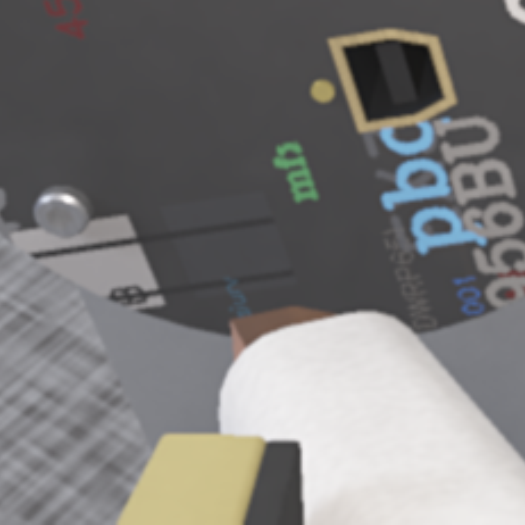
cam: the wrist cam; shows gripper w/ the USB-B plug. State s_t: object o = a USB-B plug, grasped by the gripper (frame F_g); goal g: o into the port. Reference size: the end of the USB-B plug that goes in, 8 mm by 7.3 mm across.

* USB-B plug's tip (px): (287, 363)
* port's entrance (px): (395, 78)
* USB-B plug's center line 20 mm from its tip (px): (359, 482)
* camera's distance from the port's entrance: 13.7 cm
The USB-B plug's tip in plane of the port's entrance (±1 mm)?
no
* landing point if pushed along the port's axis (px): (358, 96)
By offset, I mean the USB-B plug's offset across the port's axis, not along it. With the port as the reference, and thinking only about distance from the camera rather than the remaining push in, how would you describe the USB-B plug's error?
Further from the camera than the target
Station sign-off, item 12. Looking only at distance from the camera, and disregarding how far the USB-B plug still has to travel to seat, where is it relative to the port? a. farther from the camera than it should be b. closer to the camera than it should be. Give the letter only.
a
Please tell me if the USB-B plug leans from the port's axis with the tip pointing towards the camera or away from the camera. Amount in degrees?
away, 30°
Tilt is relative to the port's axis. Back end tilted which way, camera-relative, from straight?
Toward the camera.
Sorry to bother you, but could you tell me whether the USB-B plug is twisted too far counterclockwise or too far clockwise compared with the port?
Clockwise
